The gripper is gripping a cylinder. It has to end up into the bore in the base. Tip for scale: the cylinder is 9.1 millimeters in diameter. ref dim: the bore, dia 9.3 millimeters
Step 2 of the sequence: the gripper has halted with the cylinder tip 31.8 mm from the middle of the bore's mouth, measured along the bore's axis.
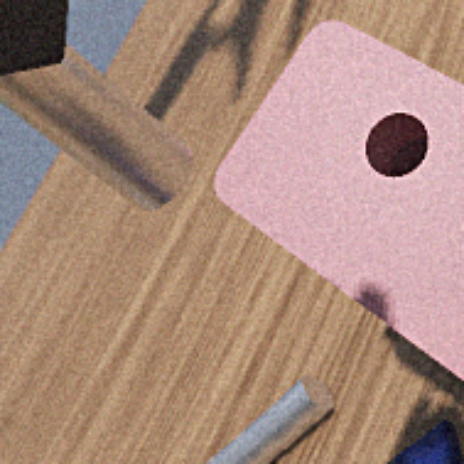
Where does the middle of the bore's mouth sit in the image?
(396, 144)
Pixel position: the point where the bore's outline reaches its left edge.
(365, 153)
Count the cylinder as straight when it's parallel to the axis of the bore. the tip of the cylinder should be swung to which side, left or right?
left
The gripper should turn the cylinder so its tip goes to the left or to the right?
So the tip goes to the left.
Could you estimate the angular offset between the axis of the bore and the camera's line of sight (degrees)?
25 deg
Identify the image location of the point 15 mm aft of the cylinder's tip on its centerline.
(70, 102)
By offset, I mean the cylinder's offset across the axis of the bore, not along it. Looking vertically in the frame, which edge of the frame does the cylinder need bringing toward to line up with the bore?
The top edge
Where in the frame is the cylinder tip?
(161, 176)
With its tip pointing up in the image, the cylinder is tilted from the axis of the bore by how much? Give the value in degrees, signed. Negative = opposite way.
-18
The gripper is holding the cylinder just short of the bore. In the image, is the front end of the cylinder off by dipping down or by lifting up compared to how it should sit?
down
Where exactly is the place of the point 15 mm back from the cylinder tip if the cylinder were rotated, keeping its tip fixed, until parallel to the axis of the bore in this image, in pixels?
(85, 133)
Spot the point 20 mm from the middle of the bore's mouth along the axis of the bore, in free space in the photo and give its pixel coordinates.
(349, 94)
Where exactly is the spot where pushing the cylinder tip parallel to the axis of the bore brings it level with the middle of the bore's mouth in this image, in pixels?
(274, 238)
